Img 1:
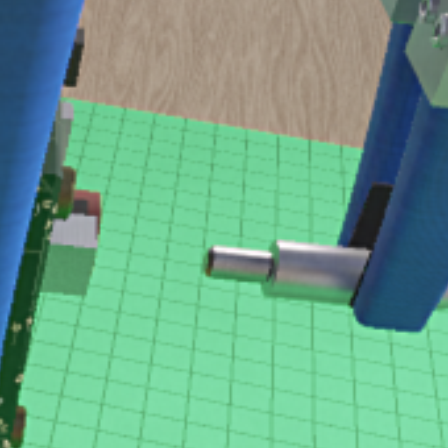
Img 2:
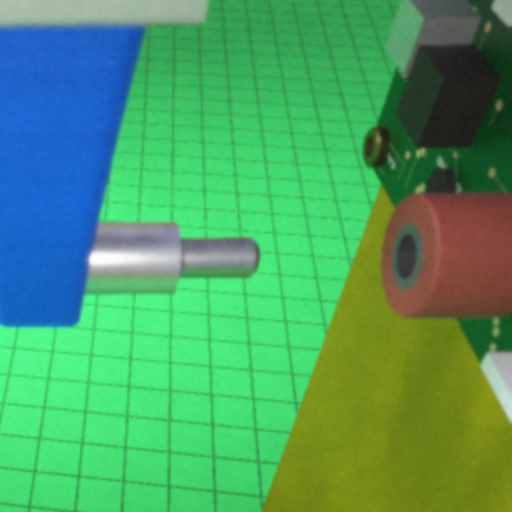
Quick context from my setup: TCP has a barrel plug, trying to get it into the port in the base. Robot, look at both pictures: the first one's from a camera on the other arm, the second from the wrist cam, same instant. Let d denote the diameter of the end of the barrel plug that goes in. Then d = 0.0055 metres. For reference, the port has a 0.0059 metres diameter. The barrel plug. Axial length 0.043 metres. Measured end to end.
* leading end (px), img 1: (205, 261)
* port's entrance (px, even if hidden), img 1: (92, 240)
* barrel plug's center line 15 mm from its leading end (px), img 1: (293, 271)
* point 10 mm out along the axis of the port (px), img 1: (151, 247)
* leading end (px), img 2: (255, 257)
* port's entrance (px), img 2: (406, 256)
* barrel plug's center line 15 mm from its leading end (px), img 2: (144, 258)
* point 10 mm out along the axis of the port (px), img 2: (330, 257)
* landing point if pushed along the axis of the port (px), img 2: (401, 256)
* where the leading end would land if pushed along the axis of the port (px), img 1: (92, 248)

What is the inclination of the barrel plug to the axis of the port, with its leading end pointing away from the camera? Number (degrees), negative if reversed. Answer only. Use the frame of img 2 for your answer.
0

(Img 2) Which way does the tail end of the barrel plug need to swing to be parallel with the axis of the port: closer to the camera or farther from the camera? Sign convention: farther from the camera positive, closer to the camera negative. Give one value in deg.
0

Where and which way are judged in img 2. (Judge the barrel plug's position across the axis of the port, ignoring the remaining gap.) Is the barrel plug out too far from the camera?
Yes

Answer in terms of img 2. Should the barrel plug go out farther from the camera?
No
